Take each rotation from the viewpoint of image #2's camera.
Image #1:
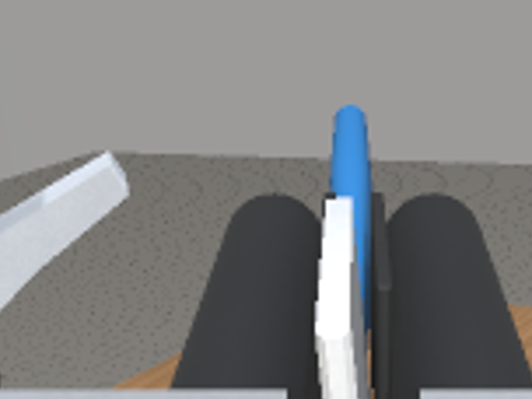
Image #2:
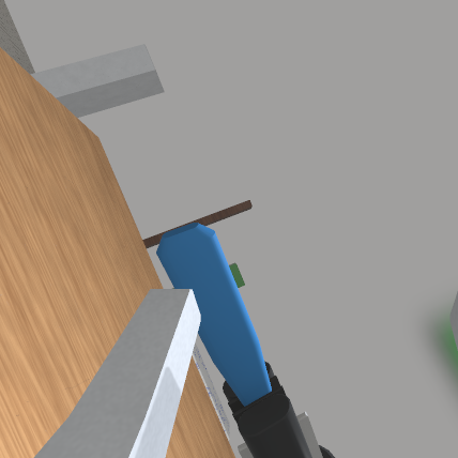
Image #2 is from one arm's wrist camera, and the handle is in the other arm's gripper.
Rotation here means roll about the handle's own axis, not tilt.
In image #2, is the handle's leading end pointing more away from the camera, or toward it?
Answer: toward
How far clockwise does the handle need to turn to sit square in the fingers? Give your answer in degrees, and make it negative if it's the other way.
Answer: -5
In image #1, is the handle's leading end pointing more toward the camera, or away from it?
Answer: away
